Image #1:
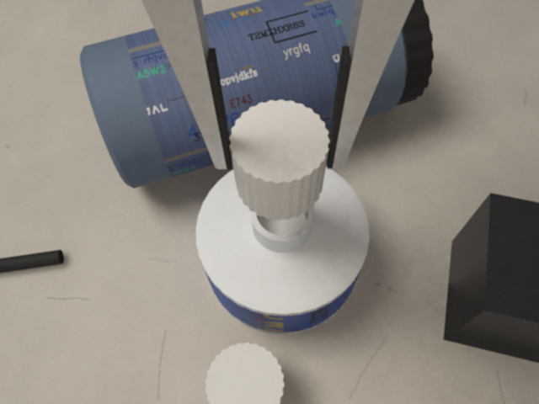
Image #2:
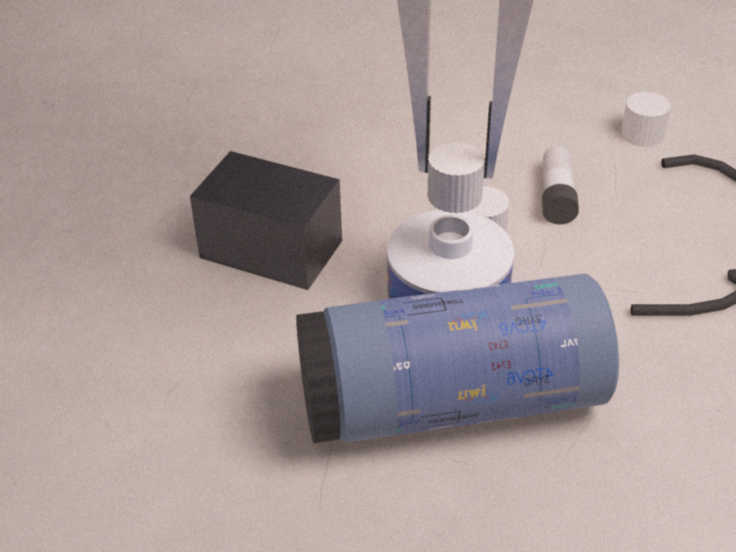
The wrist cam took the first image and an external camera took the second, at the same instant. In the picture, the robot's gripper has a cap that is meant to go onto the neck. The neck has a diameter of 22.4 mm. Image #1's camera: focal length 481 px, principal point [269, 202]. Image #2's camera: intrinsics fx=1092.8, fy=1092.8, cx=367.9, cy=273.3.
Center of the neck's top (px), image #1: [282, 211]
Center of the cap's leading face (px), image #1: [279, 181]
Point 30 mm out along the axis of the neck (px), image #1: [282, 165]
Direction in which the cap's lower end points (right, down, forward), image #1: [0.02, 0.46, 0.89]
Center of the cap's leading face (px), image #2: [454, 196]
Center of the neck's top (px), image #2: [451, 228]
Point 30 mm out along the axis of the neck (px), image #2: [453, 181]
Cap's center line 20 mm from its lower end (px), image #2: [456, 163]
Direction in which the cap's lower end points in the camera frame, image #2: [0.02, 0.75, 0.67]
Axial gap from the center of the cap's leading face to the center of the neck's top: 20.9 mm
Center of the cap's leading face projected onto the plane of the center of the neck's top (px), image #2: [453, 228]
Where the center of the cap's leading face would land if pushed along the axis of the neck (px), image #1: [279, 211]
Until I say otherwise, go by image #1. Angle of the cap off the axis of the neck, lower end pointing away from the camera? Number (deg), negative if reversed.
0.6
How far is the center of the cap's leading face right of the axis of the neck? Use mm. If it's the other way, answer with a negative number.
-1.0
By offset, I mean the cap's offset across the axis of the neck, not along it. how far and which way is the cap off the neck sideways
1.0 mm left
